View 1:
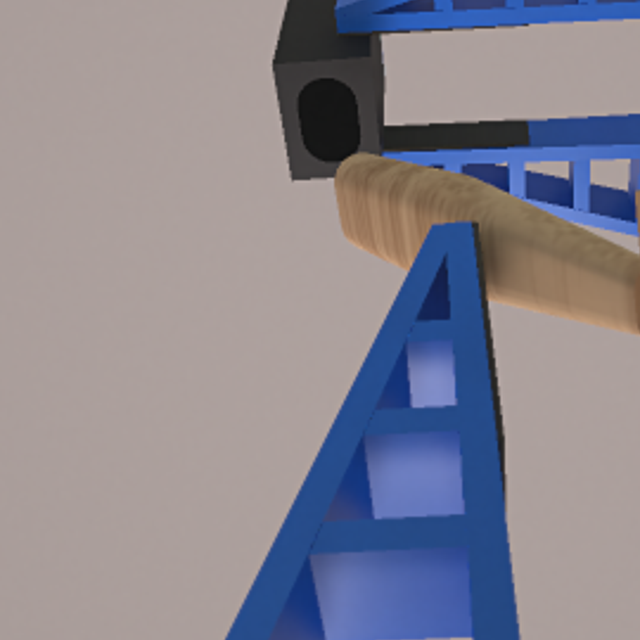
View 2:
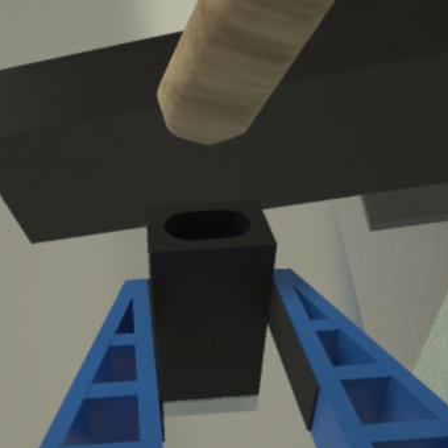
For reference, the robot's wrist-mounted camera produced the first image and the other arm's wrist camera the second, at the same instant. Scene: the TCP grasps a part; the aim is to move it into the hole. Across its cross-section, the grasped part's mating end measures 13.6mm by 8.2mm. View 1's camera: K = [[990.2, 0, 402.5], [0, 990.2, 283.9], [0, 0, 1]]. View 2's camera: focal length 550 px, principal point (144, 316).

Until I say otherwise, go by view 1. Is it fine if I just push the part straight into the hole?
No. Swing the part's back end 19° to the left and 26° away from the viewer, pivoting on its leading end. Move the part 5.0 mm to the left and 2.2 mm toward the viewer. Then slide it straight in.
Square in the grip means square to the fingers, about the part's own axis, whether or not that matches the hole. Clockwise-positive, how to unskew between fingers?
+5°
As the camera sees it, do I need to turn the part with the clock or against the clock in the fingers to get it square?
with
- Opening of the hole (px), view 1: (329, 121)
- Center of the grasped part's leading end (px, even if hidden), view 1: (355, 197)
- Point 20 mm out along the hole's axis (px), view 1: (321, 186)
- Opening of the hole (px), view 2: (207, 224)
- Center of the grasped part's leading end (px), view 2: (192, 128)
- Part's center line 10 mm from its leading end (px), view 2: (223, 72)
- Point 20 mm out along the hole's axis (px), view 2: (210, 106)
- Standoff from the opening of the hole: 18.6 mm
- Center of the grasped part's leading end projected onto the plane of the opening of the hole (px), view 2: (192, 239)
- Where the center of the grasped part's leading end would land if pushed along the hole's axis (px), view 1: (359, 136)
